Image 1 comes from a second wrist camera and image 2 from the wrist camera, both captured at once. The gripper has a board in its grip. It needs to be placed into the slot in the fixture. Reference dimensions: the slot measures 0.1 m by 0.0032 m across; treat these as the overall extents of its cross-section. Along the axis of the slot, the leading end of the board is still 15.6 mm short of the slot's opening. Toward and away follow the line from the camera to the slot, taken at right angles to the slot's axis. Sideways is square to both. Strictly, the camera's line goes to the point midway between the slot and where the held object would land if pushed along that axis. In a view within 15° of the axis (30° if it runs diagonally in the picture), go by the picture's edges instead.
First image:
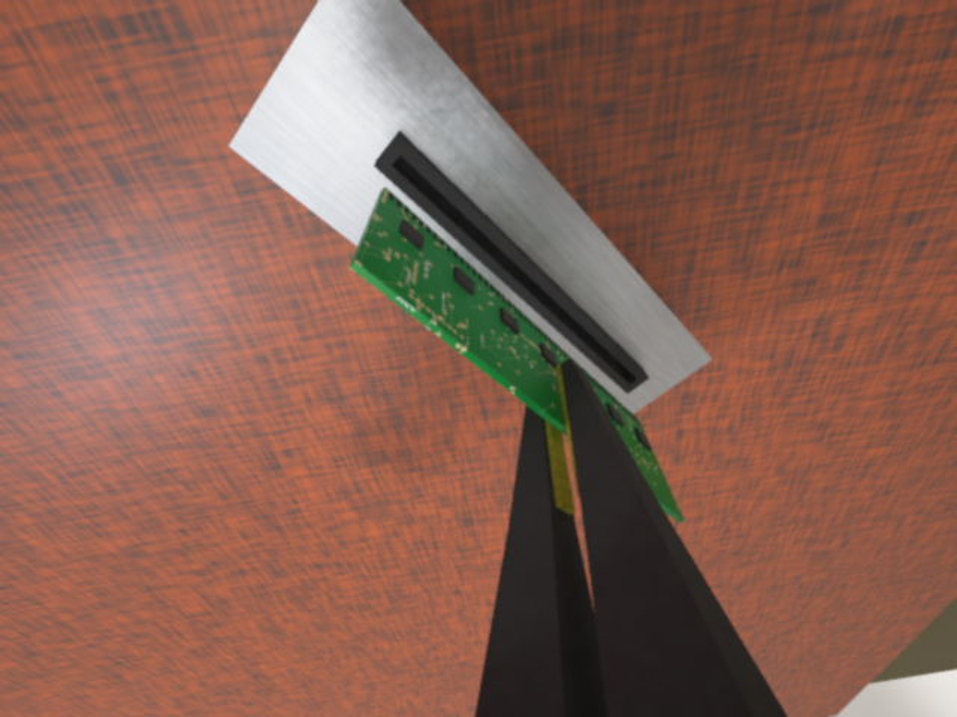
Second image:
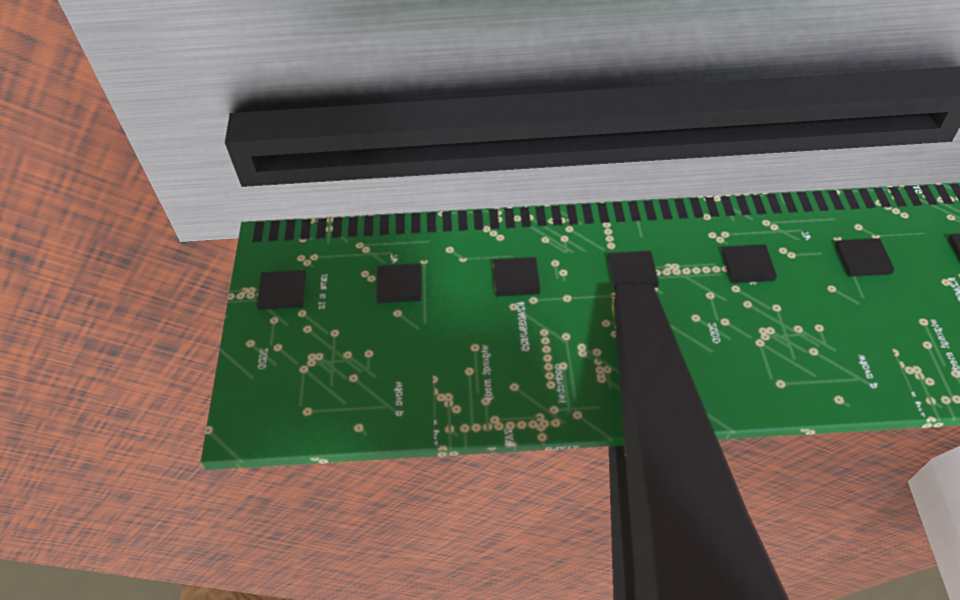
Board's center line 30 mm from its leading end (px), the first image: (555, 408)
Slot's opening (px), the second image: (598, 142)
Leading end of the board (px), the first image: (535, 327)
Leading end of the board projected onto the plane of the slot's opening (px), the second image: (605, 121)
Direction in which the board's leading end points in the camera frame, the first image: [-0.04, -0.62, 0.78]

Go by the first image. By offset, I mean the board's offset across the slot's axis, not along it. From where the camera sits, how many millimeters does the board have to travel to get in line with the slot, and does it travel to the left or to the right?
4.0 mm, to the right

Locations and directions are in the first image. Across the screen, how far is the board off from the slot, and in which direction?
4.0 mm to the left
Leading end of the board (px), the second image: (621, 204)

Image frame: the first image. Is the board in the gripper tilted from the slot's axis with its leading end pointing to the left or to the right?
Right

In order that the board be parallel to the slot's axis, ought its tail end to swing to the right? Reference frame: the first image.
Yes

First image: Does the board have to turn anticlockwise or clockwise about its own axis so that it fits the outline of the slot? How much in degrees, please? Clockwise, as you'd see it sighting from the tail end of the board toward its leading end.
Anticlockwise, 1°

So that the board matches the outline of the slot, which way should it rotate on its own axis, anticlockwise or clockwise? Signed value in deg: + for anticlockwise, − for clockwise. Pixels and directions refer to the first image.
+1

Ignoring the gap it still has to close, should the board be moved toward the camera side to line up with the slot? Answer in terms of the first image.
Yes
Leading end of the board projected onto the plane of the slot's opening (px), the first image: (524, 299)
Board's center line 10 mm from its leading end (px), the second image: (634, 261)
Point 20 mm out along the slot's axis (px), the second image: (618, 250)
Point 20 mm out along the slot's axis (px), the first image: (552, 328)

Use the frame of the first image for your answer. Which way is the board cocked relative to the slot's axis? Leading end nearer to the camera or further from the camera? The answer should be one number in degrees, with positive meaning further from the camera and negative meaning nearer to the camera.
-1
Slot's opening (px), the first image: (536, 291)

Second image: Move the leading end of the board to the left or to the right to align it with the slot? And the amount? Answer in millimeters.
Left, 1.5 mm

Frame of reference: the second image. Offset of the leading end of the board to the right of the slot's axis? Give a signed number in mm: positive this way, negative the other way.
+1.5
